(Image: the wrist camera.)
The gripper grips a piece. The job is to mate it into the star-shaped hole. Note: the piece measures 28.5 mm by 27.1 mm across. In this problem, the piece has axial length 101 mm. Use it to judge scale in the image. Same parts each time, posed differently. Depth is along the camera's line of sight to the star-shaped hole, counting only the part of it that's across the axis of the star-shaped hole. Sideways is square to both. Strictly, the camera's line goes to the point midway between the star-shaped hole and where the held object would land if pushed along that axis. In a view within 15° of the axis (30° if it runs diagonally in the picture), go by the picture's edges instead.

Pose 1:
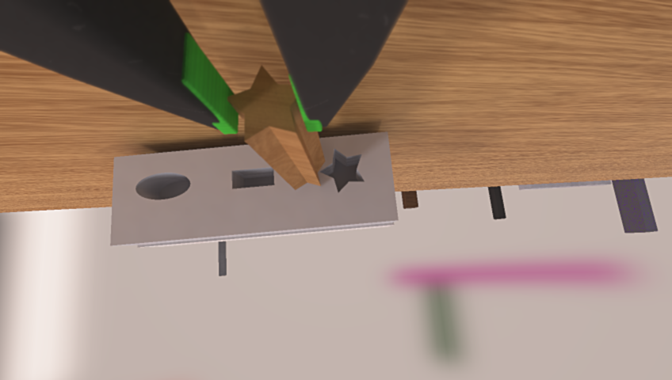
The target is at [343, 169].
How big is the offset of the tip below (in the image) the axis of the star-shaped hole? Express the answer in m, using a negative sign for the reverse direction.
0.0008

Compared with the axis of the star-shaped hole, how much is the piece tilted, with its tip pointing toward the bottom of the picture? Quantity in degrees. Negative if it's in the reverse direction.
0

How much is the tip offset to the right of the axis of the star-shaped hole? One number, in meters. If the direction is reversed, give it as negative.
-0.0259
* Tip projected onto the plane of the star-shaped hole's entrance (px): [305, 171]

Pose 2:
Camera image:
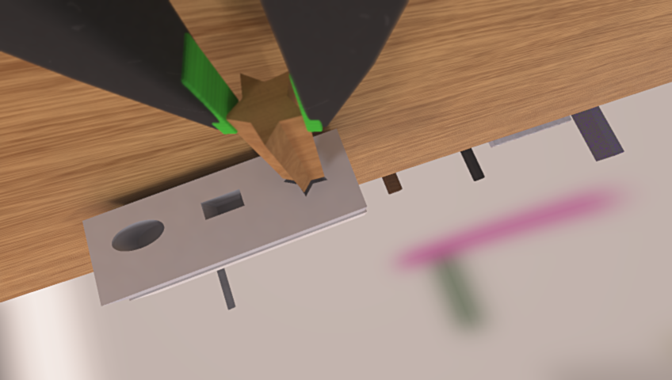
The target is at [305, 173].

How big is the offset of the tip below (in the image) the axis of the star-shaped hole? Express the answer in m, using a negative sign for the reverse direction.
0.0001

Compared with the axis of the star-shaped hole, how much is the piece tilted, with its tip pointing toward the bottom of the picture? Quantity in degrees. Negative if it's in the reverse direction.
0

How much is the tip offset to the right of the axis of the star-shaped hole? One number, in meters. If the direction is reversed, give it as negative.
0.0000
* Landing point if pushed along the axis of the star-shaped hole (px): [305, 174]

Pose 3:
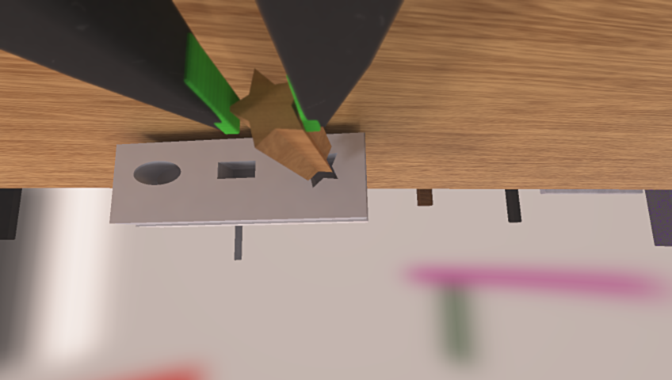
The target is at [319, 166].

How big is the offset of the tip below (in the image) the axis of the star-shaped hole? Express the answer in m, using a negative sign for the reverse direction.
-0.0017

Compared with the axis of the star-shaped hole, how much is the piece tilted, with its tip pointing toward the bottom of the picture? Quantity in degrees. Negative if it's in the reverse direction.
-4

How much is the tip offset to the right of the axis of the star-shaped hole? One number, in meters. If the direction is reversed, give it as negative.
-0.0017
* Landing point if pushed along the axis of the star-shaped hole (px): [317, 164]

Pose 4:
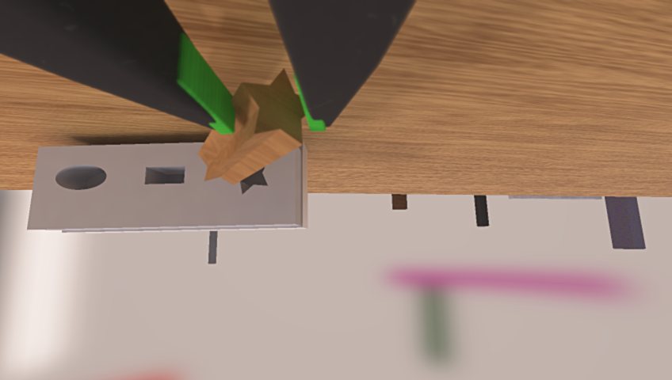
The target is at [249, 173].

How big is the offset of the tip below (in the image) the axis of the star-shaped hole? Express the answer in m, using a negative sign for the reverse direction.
0.0001

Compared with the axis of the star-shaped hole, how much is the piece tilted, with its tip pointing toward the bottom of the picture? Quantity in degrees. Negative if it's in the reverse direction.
0

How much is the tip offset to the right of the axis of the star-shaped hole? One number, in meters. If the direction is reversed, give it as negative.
-0.0103
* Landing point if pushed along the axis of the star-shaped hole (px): [235, 173]

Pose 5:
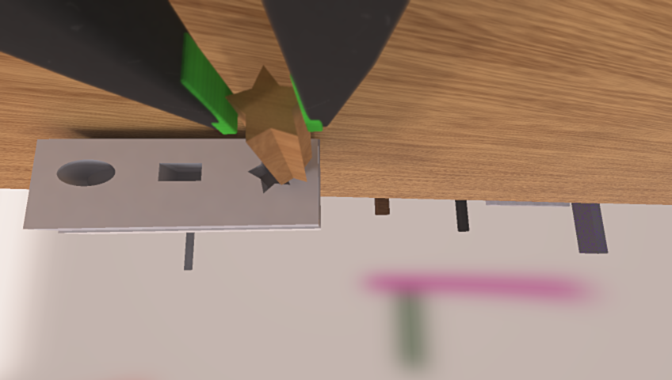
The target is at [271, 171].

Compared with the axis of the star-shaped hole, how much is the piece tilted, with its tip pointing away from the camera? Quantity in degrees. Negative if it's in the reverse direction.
3

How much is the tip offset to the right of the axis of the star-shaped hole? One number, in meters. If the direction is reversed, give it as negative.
0.0143
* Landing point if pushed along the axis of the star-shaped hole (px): [293, 168]

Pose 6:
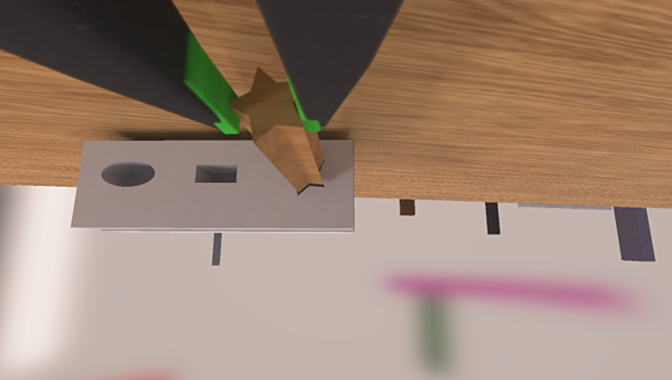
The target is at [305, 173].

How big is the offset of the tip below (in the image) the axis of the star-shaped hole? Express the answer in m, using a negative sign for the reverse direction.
-0.0006

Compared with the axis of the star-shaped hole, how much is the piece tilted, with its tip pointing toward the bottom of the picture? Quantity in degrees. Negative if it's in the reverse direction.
0

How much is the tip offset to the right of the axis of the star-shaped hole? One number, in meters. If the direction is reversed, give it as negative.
0.0004
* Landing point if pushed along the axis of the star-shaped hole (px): [306, 172]

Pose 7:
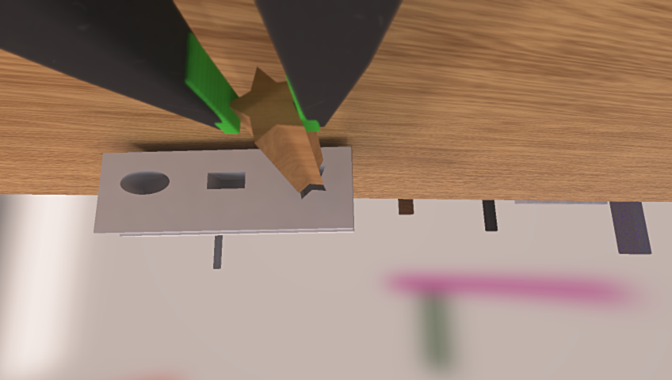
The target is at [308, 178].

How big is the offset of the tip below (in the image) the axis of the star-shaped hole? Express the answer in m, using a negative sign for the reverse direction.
0.0003

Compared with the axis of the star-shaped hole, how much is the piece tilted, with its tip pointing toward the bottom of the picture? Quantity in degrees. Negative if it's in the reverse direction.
0

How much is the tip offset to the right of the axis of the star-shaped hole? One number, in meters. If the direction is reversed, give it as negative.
0.0006
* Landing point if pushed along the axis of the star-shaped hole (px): [309, 178]

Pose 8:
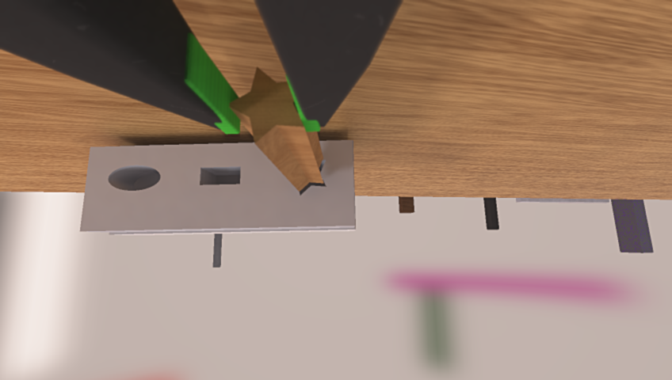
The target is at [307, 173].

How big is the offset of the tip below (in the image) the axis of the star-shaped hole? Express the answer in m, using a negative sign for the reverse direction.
0.0000

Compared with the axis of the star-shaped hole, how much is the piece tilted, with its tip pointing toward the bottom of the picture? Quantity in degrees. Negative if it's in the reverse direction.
0

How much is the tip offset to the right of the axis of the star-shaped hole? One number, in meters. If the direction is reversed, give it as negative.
0.0000
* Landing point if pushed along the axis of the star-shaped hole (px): [307, 173]
